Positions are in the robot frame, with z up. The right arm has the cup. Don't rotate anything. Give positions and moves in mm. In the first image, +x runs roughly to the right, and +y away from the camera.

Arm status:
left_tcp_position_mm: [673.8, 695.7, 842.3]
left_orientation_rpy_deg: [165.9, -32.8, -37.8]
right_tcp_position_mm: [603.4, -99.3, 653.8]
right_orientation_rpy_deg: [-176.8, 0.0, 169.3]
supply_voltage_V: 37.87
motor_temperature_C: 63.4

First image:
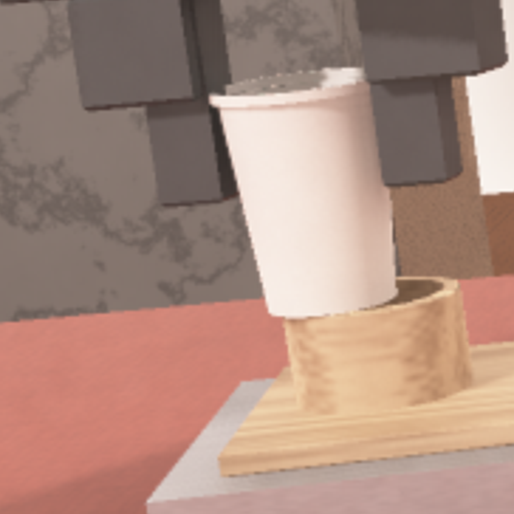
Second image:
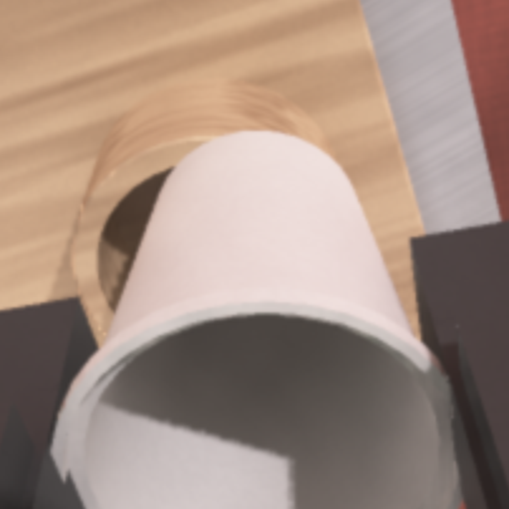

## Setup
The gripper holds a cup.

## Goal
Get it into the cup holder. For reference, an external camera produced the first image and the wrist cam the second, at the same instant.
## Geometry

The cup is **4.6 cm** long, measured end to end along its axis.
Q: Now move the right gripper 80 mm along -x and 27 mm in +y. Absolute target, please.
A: [523.4, -72.3, 653.8]
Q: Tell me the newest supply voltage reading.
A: 37.87 V
